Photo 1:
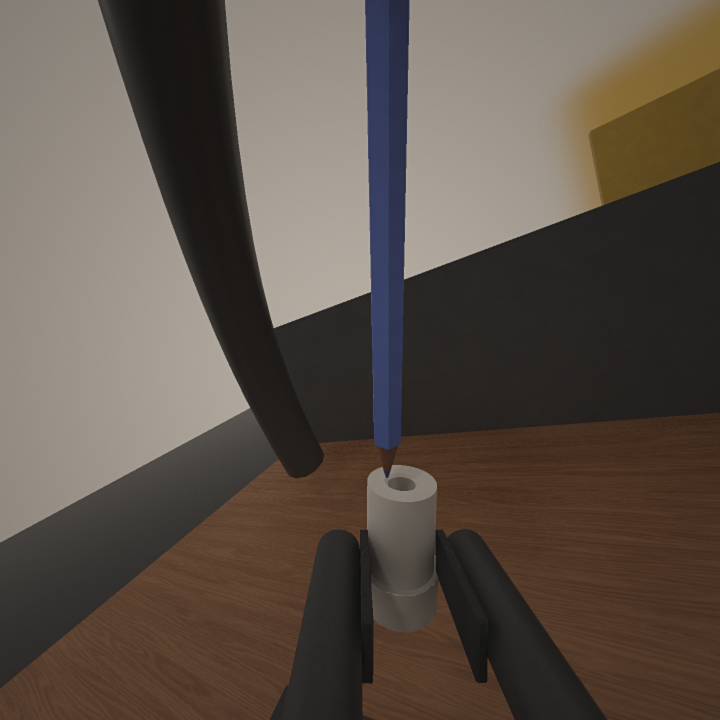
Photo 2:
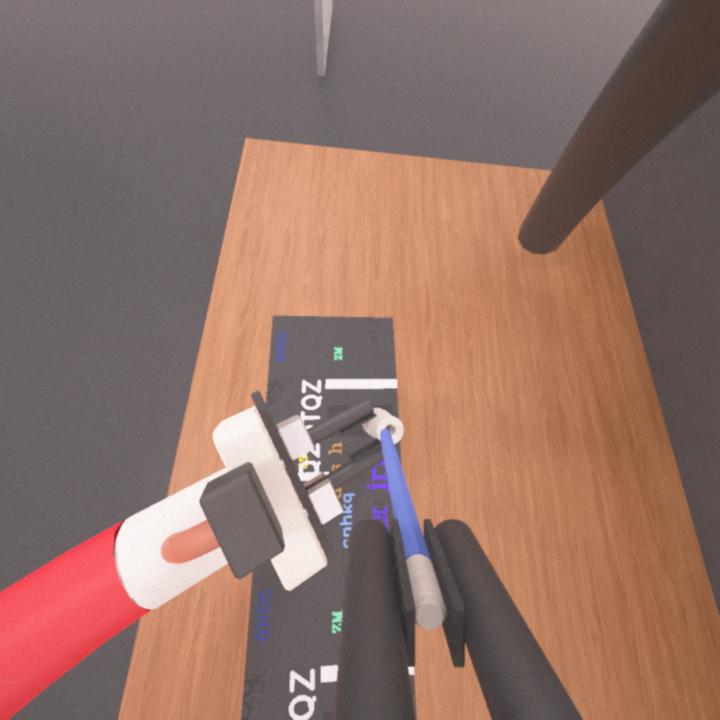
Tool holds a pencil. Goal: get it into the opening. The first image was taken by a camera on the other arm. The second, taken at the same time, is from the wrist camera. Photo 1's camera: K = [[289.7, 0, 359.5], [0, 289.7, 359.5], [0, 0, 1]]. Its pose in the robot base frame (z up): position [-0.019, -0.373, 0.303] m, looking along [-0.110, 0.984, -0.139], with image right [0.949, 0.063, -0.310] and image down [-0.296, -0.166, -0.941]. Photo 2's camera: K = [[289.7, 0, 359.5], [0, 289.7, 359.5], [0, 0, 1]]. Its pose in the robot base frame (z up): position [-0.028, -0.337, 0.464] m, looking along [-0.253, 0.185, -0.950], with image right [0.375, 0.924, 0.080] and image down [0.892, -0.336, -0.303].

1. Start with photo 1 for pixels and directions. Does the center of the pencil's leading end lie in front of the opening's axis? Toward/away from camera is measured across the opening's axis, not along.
yes
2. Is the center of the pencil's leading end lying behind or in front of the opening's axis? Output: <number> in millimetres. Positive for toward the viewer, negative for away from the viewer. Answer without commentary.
5.4
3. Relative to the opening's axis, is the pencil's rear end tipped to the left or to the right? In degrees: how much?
0°
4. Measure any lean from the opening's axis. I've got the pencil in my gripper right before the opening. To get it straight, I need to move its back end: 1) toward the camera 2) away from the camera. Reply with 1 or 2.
2
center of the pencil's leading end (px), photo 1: (387, 477)
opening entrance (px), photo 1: (401, 481)
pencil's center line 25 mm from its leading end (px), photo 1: (386, 395)
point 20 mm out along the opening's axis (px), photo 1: (403, 414)
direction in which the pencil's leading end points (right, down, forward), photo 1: [0.04, 0.93, 0.37]
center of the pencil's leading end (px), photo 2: (383, 428)
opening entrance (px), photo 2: (390, 430)
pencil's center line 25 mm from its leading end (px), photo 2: (386, 440)
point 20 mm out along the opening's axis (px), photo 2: (401, 437)
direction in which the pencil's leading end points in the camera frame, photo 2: [0.01, -0.04, 1.00]
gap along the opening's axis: 3.9 mm
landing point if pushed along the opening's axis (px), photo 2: (382, 427)
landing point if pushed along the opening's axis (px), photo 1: (386, 490)
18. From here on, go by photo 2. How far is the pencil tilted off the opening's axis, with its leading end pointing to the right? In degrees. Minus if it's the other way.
15
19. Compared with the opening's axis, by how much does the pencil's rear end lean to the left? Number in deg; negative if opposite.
15
